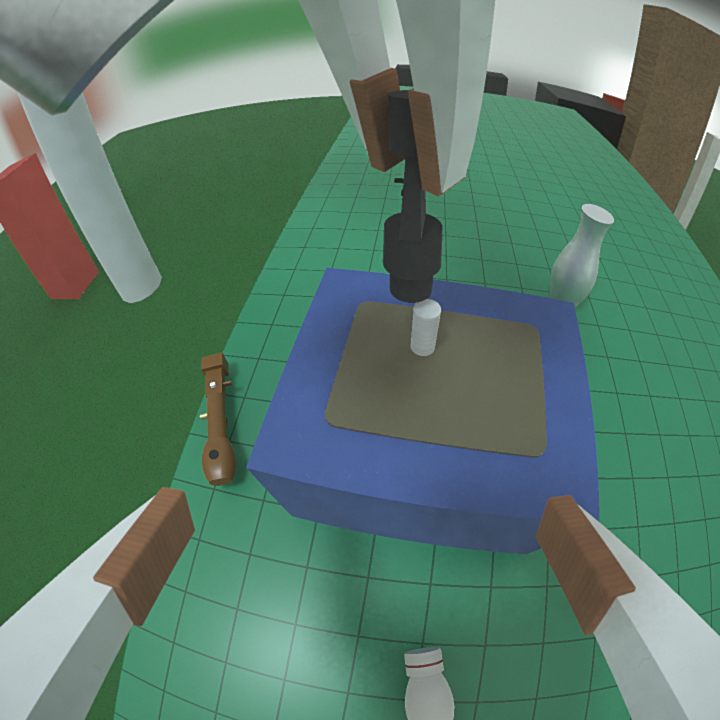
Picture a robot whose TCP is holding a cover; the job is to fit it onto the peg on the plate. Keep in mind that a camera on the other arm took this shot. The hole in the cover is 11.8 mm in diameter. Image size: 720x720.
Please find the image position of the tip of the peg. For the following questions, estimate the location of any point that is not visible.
[427, 308]

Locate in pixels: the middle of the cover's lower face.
[410, 289]

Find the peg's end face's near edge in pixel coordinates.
[426, 318]

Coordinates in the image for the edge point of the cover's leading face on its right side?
[432, 291]

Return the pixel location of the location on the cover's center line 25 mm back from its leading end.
[412, 237]

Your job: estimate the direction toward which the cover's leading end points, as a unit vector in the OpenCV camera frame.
[0.06, 0.63, 0.77]

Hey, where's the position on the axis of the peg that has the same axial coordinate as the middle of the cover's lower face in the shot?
[428, 302]

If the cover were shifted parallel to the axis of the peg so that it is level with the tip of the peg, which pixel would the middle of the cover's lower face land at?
[410, 295]

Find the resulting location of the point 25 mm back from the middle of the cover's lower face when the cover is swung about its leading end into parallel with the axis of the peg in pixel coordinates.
[413, 239]

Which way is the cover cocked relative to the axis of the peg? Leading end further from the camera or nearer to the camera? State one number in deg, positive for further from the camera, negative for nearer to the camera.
-3

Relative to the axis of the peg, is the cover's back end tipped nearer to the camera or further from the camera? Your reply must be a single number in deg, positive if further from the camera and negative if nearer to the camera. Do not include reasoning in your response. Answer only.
3

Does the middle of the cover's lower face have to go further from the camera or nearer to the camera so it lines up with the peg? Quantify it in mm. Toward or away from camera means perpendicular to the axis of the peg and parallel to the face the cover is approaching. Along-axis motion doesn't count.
7 mm nearer

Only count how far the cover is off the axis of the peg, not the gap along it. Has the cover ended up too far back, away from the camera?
Yes
